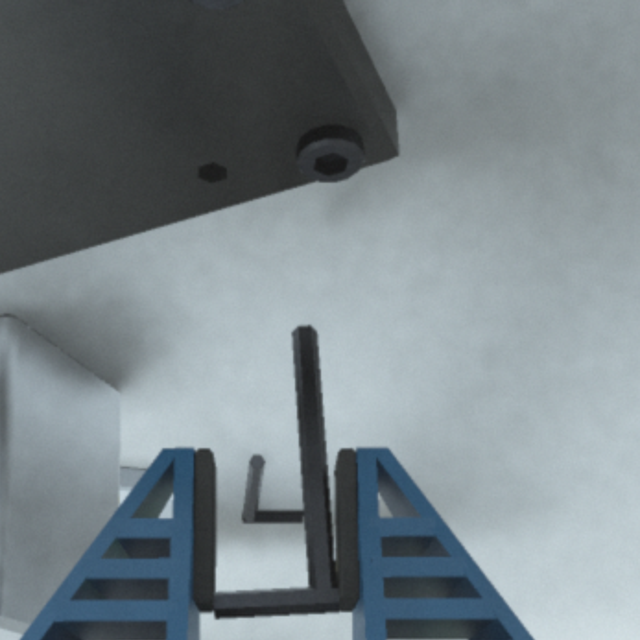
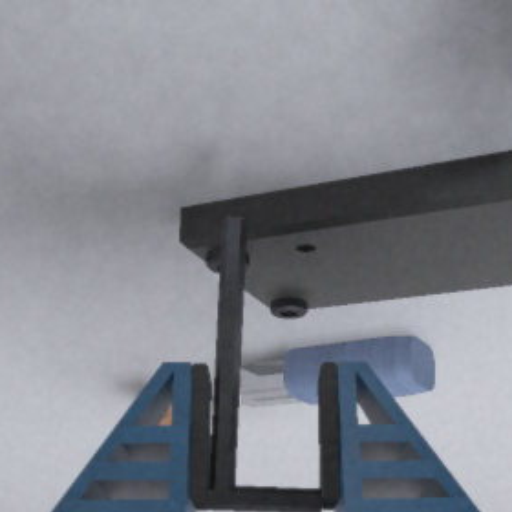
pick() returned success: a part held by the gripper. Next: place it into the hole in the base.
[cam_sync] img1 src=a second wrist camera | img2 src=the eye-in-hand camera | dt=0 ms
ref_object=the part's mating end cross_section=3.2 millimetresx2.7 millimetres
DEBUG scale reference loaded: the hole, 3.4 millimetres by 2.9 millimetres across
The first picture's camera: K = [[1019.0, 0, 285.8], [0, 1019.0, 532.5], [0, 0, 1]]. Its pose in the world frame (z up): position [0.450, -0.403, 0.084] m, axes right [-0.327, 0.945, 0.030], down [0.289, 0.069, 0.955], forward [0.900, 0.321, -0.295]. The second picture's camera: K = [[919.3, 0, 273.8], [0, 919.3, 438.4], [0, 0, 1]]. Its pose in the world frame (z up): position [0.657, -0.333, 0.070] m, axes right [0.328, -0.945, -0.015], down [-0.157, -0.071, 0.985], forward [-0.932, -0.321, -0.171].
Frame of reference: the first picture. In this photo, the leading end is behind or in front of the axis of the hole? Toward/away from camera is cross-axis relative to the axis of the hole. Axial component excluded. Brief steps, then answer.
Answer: The first picture: leading end at (304, 330), hole at (212, 173)
The second picture: leading end at (234, 220), hole at (305, 248)
Let g be the gap along the axis, d the offset away from the first picture's camera, and s the offset to the right in the first picture
s ≈ 9.7 mm
In the first picture it looks 17.9 mm out along the axis: 0.8 g + 0.6 d - 0.03 s = 17.9
In the second picture it looks -3.4 mm out along the axis: 0.93 g - 0.37 d - 0.01 s = -3.4
Solving: g = 5.6 mm, d = 22.9 mm
Answer: Behind
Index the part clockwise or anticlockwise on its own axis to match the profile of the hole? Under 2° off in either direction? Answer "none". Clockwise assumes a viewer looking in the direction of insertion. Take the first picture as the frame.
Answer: Anticlockwise
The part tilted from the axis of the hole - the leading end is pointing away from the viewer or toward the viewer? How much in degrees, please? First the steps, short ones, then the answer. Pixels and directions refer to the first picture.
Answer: If it were straight, the part would be seen about 62° from end-on
It's seen about 58° from end-on
Its back end leans 62 - 58 = 4° toward the viewer, so its leading end points away from the viewer
Answer: Away, 4°
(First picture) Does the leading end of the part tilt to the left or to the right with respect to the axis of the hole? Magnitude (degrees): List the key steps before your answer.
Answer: Leading end at (304, 330)
30 mm back along its center line: (321, 562)
If it were straight, that would be at (313, 568)
The difference has a component of 6.6 px to the right
At about 8.93 px/mm, that's 6.6 / 8.93 = 0.7 mm
Its back end leans asin(0.7 / 30) = 1° that way, so its leading end points to the left
Answer: Left, 1°
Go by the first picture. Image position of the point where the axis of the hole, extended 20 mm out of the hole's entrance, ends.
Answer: (214, 350)
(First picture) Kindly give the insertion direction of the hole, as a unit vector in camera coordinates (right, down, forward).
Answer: [-0.03, -0.95, 0.30]
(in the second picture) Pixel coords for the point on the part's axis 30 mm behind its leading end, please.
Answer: (223, 461)
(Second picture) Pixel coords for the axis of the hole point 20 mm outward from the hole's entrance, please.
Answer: (304, 378)
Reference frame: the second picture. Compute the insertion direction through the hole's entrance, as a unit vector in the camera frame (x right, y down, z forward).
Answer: [0.02, -0.99, 0.17]
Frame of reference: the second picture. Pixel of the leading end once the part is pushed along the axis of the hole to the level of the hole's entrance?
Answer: (235, 177)
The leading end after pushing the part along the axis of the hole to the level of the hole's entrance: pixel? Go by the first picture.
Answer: (302, 289)
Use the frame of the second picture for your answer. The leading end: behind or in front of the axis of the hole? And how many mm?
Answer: In front, 23.1 mm
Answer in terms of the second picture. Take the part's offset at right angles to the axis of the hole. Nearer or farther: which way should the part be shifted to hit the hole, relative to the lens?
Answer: Farther
